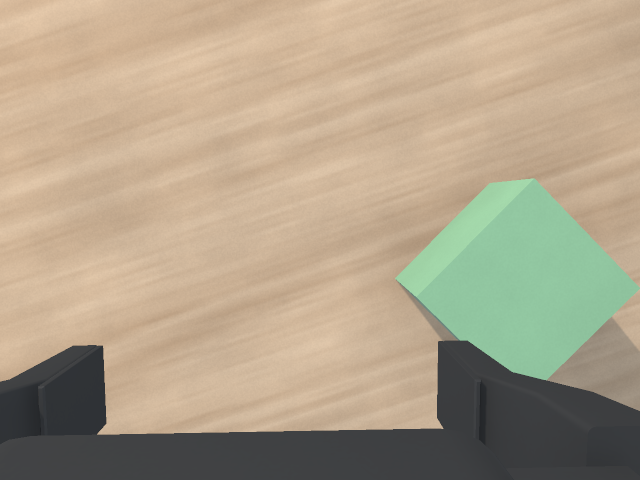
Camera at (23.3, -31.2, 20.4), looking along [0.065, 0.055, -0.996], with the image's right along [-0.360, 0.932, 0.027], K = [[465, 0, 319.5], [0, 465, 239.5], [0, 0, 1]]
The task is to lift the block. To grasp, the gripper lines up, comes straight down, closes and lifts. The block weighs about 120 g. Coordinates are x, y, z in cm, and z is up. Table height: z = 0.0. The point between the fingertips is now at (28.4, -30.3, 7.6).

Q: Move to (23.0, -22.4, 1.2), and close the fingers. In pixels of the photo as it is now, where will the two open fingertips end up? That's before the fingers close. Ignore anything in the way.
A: (395, 271) and (614, 269)

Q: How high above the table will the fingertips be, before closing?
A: 1.2 cm

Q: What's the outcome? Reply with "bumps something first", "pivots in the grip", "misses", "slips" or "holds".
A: holds
